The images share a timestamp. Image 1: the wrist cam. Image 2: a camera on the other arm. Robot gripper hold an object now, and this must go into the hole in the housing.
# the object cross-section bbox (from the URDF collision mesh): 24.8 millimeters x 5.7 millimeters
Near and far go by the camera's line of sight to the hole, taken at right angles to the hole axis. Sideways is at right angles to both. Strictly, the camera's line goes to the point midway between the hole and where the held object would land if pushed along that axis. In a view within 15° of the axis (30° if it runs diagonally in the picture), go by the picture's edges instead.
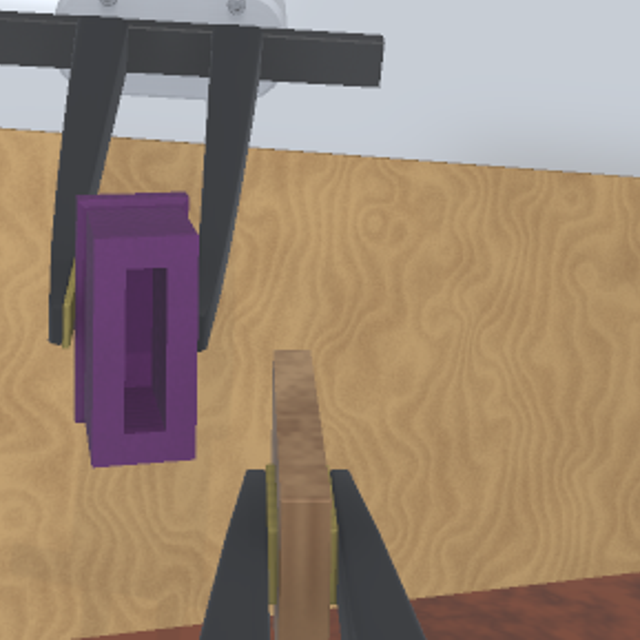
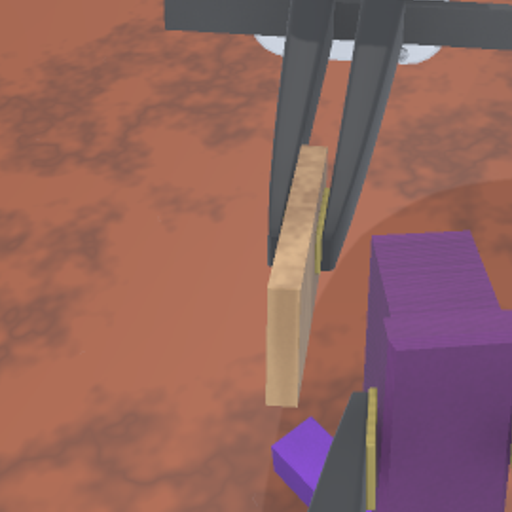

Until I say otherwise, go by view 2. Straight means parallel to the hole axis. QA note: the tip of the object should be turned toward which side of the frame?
Right

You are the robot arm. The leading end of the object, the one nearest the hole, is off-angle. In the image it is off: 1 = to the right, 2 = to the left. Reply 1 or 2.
2

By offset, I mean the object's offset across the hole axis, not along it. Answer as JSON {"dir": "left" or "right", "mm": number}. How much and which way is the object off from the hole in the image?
{"dir": "left", "mm": 22.7}

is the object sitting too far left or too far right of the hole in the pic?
too far left

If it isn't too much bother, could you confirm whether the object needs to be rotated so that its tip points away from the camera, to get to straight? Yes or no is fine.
Yes

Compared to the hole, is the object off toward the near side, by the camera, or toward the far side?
Toward the far side, 6.6 mm.

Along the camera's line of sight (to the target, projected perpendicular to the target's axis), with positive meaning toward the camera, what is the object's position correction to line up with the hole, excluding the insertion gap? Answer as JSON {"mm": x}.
{"mm": 6.6}
